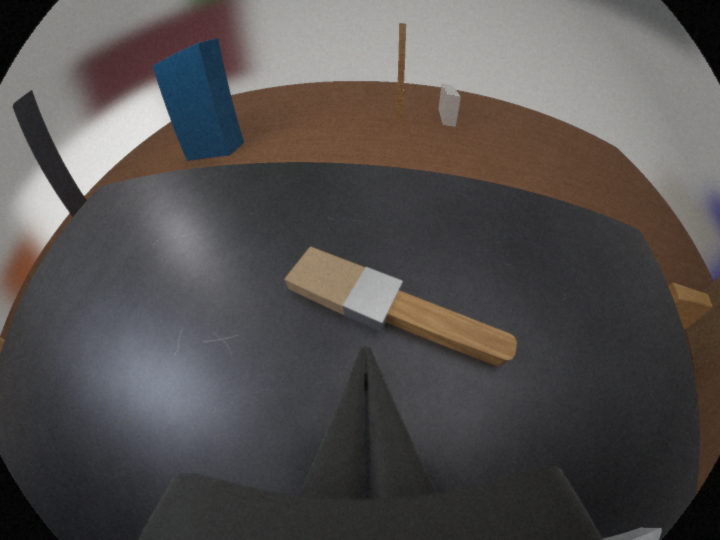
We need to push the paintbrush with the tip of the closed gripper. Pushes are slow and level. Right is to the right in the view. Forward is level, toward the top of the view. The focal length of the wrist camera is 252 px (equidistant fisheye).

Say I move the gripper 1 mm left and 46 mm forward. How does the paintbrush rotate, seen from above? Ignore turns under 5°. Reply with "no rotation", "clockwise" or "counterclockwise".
clockwise
